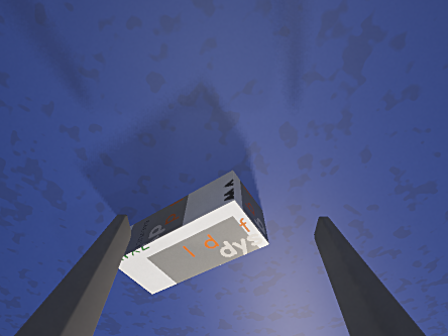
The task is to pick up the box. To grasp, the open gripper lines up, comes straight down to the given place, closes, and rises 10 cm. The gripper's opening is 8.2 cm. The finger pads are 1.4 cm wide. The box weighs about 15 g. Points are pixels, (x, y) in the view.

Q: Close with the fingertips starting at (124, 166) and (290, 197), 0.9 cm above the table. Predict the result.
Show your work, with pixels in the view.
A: Way in: clear.
The fingers overlap it by 1.6 cm from their tips.
They meet a corner or a slope.
That's too steep for friction to hold.
Answer: It slips out of the fingers as they lift.
